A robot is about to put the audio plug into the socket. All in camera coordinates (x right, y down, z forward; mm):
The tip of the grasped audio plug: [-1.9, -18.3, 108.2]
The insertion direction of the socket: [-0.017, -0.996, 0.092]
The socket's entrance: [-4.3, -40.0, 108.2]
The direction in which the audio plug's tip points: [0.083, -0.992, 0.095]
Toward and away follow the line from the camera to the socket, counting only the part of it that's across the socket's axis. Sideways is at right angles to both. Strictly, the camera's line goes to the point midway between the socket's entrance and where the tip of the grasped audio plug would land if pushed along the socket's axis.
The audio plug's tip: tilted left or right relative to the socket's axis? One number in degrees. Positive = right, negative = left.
6

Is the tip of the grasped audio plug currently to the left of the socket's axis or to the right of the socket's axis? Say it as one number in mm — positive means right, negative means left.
2

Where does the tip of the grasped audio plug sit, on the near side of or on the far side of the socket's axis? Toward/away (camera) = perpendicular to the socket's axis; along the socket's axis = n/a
far side

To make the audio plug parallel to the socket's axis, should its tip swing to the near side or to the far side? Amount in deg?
0 degrees
